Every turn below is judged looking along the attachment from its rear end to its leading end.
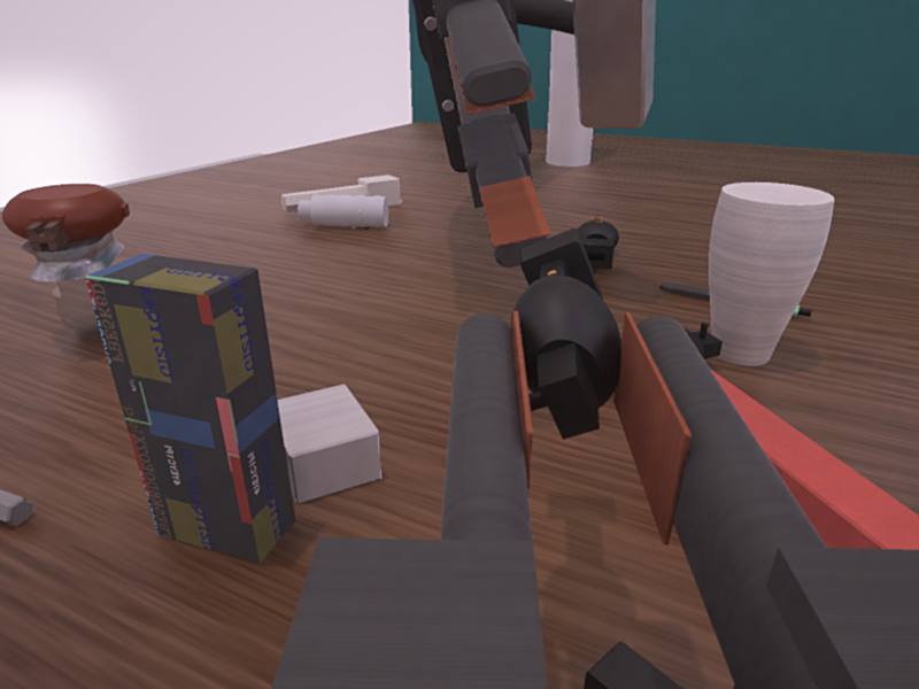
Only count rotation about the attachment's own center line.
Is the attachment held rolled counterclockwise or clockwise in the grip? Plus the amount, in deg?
Counterclockwise, 24.9 deg
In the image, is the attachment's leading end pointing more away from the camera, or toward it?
Away
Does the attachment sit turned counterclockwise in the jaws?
Yes
